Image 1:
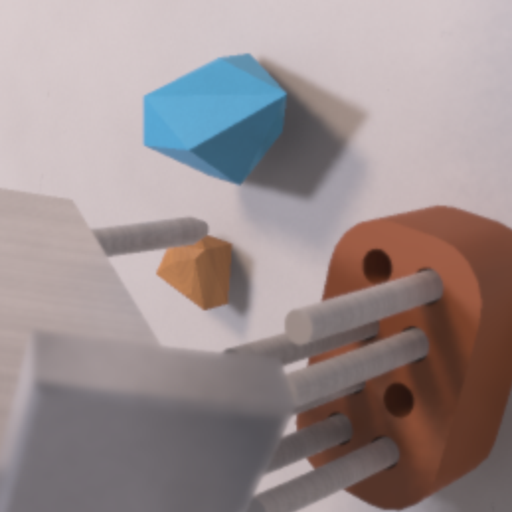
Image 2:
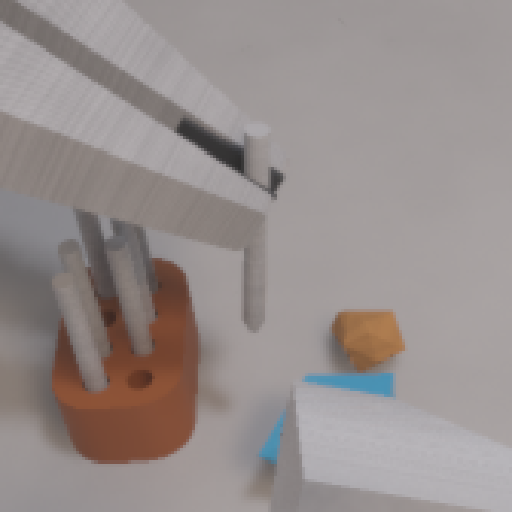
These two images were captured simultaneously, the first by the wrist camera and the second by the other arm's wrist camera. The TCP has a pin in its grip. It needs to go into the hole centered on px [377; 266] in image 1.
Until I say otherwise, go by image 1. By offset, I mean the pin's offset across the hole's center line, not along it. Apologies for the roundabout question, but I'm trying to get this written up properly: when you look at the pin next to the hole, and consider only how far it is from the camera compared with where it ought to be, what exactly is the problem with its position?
It's too far from the camera
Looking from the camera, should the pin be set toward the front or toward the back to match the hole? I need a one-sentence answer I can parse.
It should be set toward the front.
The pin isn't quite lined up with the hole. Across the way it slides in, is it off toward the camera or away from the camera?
away
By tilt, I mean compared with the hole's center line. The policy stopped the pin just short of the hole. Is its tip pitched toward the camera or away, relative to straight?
Its tip is pitched toward the camera.
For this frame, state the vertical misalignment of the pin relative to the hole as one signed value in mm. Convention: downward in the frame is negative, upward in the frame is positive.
+12.8 mm
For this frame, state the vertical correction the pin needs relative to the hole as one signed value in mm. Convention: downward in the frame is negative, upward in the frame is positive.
-12.8 mm
